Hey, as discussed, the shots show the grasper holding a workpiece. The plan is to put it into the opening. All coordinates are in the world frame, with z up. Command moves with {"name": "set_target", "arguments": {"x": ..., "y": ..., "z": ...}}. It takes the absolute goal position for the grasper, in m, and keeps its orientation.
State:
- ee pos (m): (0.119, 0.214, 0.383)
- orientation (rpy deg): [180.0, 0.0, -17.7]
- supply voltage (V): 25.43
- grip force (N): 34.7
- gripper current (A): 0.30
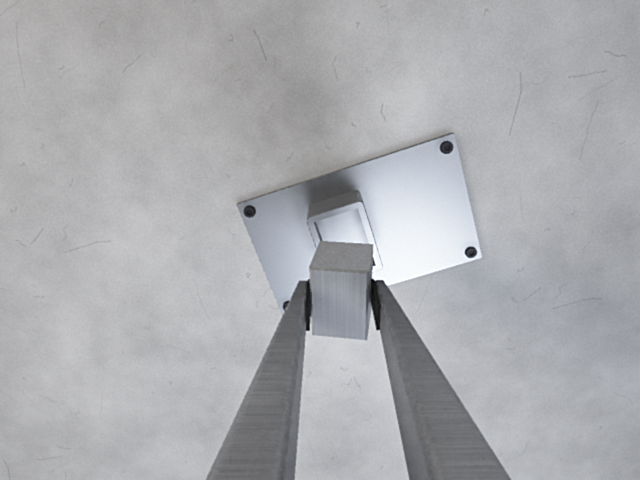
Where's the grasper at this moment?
(0.119, 0.214, 0.383)
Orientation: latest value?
[180.0, 0.0, -17.7]
